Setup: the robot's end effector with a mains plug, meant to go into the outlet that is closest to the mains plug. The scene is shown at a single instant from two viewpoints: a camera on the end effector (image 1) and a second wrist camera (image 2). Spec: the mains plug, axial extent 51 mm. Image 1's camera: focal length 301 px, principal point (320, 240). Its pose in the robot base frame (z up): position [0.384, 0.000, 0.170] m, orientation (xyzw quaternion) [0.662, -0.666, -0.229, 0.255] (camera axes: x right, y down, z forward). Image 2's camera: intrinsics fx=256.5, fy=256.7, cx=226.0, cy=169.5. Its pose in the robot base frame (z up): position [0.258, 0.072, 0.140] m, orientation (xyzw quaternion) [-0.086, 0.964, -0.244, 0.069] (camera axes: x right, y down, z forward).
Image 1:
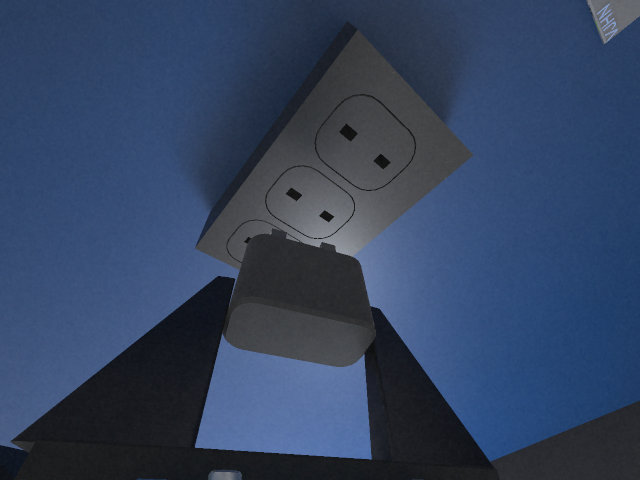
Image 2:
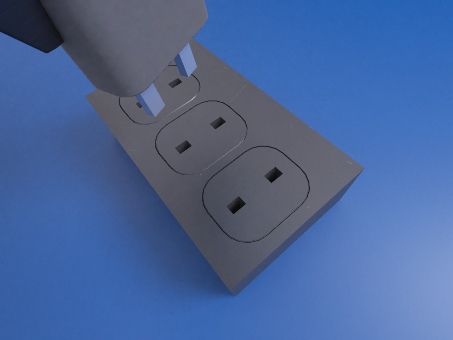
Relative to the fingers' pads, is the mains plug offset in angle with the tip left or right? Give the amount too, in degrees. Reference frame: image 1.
Right, 2°

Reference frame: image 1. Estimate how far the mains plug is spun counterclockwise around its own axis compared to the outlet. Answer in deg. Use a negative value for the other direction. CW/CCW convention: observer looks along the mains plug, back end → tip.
20

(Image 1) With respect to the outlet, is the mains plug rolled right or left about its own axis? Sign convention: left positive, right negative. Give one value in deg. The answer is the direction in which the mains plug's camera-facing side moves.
20

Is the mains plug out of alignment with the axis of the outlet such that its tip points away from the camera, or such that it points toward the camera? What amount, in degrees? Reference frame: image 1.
Away, 6°

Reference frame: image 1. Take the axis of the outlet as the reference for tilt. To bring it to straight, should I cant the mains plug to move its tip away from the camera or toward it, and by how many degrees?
Tip toward the camera, 6°

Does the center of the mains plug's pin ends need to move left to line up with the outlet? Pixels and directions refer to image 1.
No

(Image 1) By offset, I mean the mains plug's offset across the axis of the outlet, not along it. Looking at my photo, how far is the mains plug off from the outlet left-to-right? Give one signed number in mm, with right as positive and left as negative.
-4 mm

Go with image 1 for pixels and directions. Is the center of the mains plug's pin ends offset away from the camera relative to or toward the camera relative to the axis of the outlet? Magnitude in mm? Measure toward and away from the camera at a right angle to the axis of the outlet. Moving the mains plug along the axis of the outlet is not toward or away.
Toward, 4 mm

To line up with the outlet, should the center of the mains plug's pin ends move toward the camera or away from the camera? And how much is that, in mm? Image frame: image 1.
Away, 4 mm

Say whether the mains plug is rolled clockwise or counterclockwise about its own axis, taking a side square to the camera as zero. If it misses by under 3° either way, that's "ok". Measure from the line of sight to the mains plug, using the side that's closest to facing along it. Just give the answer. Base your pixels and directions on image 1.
Clockwise
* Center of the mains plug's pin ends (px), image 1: (303, 240)
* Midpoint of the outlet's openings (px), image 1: (310, 205)
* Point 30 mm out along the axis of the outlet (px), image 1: (311, 242)
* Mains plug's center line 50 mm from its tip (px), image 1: (300, 335)
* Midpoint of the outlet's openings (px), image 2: (200, 134)
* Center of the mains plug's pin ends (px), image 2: (173, 90)
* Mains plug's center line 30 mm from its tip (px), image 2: (136, 13)
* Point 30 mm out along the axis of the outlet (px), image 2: (187, 90)
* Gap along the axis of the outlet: 33 mm
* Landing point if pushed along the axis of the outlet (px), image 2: (191, 139)
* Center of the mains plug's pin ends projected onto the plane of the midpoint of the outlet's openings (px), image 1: (303, 199)

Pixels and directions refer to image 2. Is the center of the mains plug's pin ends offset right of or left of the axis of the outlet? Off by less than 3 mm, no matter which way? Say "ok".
Left
